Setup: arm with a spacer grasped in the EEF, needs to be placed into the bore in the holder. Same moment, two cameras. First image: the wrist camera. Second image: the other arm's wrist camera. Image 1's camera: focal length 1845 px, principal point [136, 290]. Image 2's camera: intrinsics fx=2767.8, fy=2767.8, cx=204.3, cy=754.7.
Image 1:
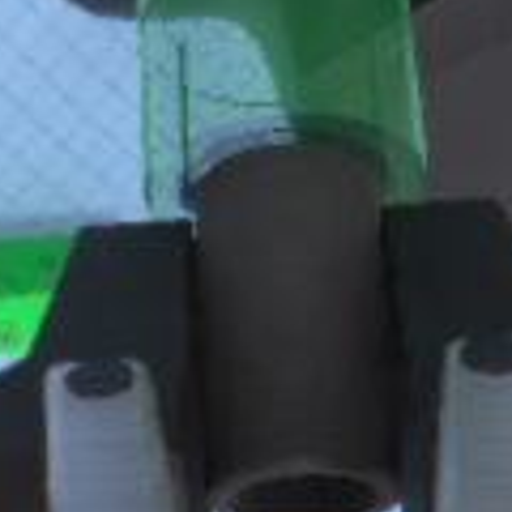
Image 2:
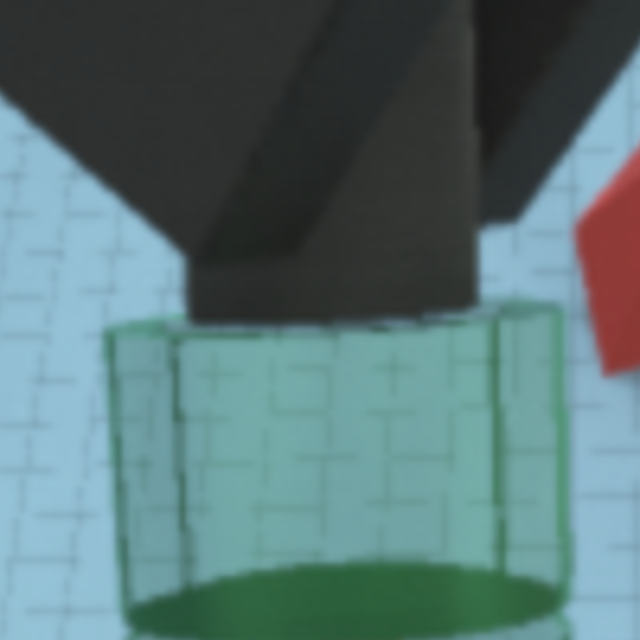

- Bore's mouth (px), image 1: [284, 189]
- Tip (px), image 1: [284, 191]
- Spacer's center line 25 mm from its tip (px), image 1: [303, 473]
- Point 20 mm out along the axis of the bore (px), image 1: [299, 411]
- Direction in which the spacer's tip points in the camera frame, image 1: [-0.02, -0.89, 0.46]
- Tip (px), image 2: [332, 313]
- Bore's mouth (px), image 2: [332, 316]
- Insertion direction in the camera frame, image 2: [0.06, 0.97, 0.22]
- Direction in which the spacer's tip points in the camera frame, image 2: [0.06, 0.97, 0.22]
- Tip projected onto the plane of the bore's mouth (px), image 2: [332, 316]
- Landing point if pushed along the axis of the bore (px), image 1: [284, 189]
